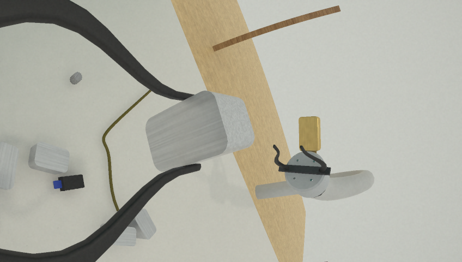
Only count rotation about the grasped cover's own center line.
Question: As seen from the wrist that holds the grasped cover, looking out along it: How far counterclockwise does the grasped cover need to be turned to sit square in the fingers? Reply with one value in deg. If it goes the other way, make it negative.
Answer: -16

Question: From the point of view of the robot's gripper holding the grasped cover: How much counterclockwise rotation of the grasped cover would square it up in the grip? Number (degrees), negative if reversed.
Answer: -16

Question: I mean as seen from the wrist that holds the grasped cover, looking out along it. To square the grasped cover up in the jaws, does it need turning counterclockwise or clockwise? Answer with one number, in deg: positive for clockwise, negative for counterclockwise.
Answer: +16

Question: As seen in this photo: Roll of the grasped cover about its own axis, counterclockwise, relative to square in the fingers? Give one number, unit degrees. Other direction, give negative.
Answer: +16
